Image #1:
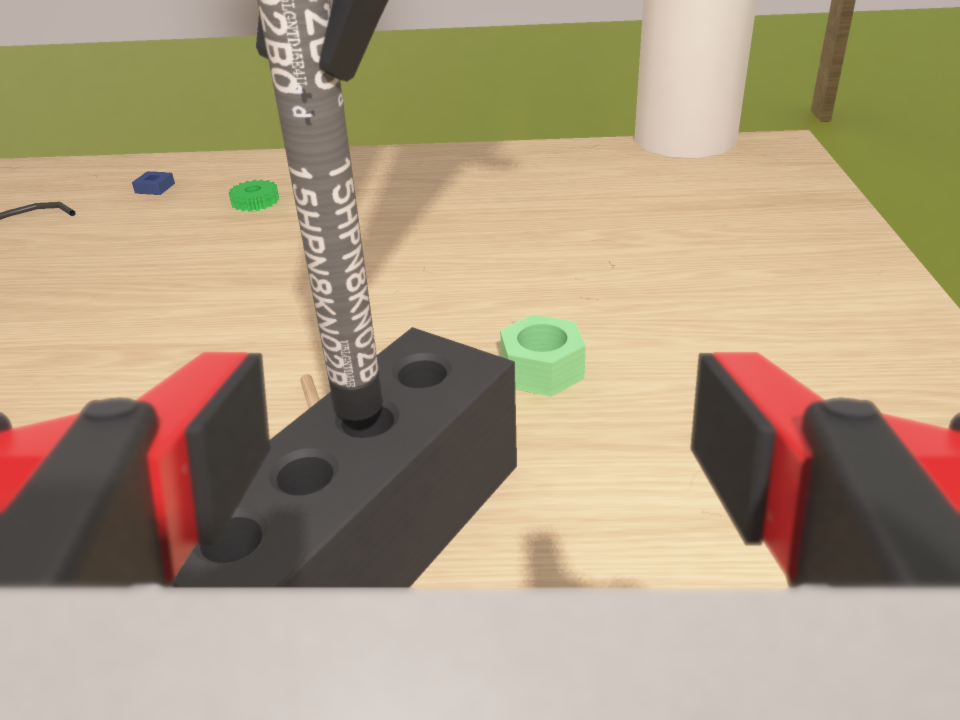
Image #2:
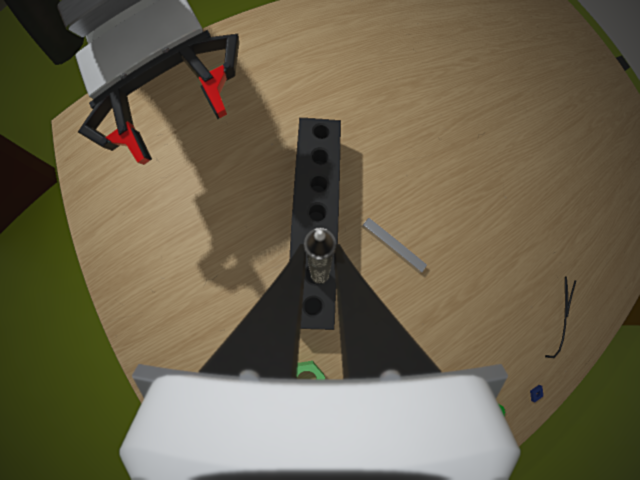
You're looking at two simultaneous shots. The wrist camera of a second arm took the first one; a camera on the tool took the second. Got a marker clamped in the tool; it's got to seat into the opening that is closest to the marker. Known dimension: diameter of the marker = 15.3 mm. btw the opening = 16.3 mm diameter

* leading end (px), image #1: [358, 405]
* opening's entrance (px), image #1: [367, 416]
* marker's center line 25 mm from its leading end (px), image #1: [348, 343]
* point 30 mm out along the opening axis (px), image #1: [354, 335]
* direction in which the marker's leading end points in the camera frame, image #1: [0.02, 0.75, 0.66]
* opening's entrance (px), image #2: [315, 274]
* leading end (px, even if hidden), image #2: [319, 276]
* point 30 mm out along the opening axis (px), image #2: [317, 272]
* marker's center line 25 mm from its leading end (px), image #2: [319, 272]
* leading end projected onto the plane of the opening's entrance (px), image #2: [319, 276]
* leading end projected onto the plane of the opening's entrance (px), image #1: [359, 409]

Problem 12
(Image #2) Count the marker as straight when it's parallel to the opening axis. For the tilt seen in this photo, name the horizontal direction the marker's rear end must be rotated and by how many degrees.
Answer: Right, 4°

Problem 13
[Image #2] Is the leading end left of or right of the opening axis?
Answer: right

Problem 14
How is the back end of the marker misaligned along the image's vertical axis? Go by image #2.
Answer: Tilted up

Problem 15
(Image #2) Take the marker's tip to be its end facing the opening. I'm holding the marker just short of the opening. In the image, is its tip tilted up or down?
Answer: Down

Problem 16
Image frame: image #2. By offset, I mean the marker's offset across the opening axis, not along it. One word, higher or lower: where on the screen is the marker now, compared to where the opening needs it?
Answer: lower
